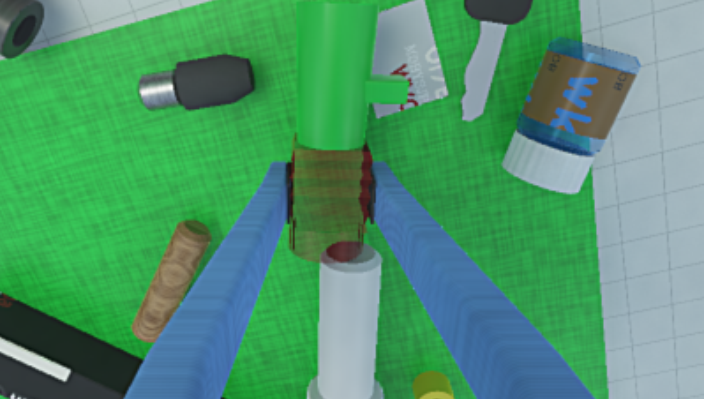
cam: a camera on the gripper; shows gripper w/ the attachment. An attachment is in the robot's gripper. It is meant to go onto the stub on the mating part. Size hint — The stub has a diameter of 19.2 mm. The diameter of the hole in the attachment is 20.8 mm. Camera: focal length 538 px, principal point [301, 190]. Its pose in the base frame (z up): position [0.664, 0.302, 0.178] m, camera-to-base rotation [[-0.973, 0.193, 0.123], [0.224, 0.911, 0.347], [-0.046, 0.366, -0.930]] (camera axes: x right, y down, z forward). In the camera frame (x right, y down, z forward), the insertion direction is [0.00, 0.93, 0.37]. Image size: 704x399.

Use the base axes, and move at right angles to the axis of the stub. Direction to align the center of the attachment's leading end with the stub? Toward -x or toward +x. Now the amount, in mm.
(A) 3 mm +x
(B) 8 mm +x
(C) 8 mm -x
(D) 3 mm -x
C

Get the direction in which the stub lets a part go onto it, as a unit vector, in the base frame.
[0.23, 0.97, 0.00]

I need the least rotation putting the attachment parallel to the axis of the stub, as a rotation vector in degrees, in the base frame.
[-2, 0, 2]

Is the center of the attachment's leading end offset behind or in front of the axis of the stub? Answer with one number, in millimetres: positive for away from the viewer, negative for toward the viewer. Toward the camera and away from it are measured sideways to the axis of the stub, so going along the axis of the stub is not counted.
1

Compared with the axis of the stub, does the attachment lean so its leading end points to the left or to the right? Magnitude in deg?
Left, 1°

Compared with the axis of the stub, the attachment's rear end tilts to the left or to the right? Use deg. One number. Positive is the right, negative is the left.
1

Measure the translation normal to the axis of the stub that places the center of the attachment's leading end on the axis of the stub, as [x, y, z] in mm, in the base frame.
[-7.7, 1.8, 1.7]

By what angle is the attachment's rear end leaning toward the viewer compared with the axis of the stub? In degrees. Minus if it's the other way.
-2
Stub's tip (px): [350, 251]
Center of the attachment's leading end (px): [325, 246]
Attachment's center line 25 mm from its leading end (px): [329, 171]
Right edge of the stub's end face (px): [375, 252]
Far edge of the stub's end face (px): [350, 240]
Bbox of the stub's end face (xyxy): [326, 240, 375, 263]

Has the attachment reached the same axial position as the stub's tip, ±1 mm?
Yes
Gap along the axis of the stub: 1 mm
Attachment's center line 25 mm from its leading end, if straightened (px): [327, 171]
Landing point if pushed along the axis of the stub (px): [325, 248]
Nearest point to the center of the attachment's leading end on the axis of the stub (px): [351, 250]
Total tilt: 2°
